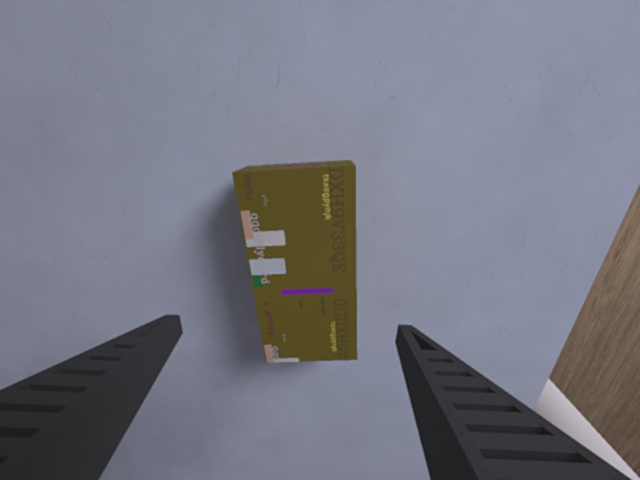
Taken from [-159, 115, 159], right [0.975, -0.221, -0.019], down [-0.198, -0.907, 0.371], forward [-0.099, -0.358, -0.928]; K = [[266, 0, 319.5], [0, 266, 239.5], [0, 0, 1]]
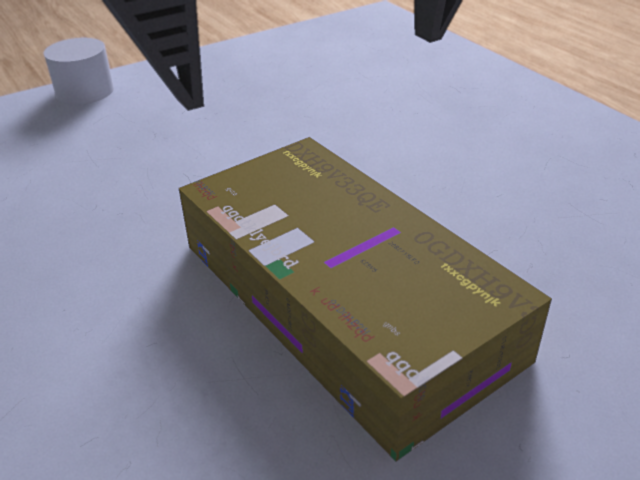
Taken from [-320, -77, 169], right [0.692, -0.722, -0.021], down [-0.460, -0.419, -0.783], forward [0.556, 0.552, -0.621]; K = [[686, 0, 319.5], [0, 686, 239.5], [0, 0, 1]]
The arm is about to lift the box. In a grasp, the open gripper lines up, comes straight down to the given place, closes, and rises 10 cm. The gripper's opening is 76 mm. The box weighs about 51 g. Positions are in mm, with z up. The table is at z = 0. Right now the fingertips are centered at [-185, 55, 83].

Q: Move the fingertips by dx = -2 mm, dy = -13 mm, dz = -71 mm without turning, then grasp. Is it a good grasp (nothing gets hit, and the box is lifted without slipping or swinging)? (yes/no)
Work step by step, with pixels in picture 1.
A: Open fingertips: [244, 265] and [367, 270]
Their height above the table: 13 mm
Way in: clear.
The fingers overlap it by 15 mm from their tips.
Width at the pads: 60 mm
Once gripped, the pads press on it about 5° from head-on.
Weight: about 51 g
Center of mass: [305, 267], 1 mm horizontally from the middle of where it's gripped
The pads can hold that.
Answer: yes

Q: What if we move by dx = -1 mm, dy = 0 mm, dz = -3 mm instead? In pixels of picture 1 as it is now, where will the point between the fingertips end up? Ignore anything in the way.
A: [288, 324]

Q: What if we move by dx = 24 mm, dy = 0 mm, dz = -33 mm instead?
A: [347, 270]
